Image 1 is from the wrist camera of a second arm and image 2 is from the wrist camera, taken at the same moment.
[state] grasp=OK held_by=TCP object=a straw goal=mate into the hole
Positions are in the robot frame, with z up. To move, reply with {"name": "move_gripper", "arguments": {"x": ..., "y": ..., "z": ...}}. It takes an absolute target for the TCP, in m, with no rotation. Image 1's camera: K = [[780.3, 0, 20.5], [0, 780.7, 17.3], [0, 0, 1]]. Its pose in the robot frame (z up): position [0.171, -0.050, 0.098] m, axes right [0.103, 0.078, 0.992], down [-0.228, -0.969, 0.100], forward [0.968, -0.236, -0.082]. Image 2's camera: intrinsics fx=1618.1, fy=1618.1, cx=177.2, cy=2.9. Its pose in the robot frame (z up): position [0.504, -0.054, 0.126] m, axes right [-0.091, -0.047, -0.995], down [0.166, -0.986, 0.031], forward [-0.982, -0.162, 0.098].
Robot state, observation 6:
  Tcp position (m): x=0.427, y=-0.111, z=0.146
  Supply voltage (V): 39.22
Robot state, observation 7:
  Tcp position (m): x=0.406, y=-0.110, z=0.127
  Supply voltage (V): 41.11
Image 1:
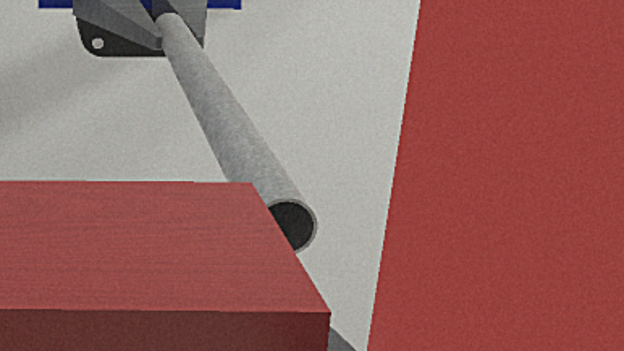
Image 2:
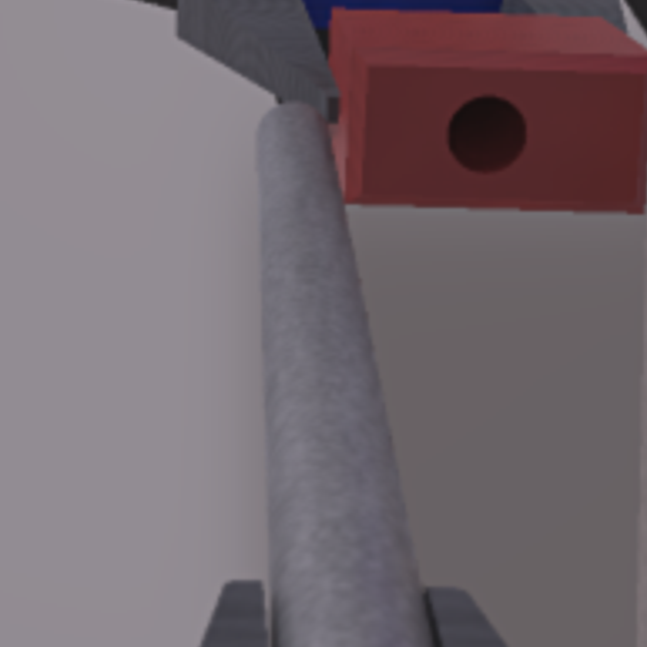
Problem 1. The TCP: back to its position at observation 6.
{"name": "move_gripper", "arguments": {"x": 0.427, "y": -0.111, "z": 0.146}}
